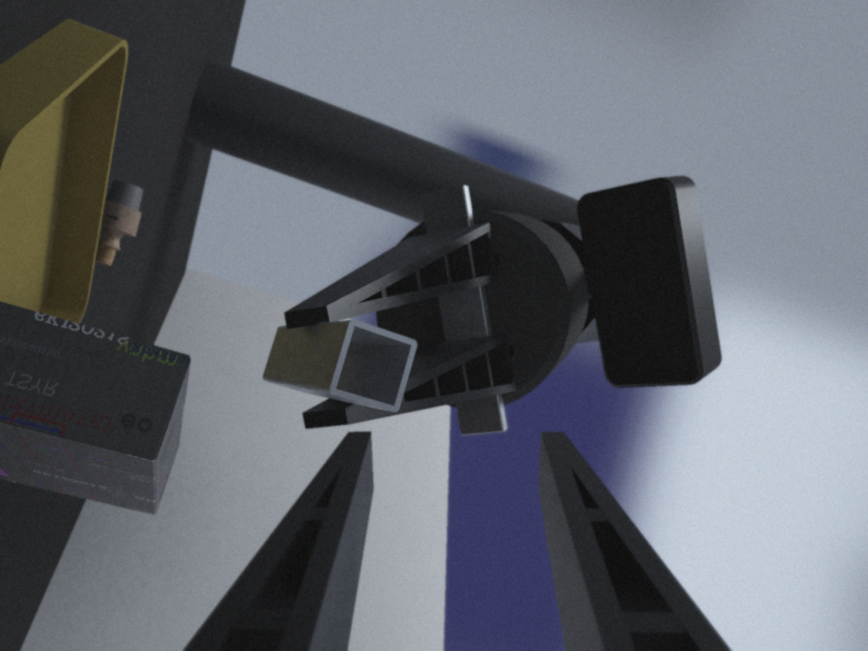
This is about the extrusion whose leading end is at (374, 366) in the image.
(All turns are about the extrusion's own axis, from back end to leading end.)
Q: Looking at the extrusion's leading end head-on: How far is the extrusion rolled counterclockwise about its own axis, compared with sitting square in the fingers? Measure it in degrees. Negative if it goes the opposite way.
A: -28
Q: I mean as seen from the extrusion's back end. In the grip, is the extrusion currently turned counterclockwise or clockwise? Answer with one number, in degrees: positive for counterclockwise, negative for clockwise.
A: 28
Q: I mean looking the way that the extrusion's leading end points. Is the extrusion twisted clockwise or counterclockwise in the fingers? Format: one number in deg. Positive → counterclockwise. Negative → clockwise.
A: 28
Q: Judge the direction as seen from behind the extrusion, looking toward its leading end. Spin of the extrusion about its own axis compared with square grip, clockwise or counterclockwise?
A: counterclockwise
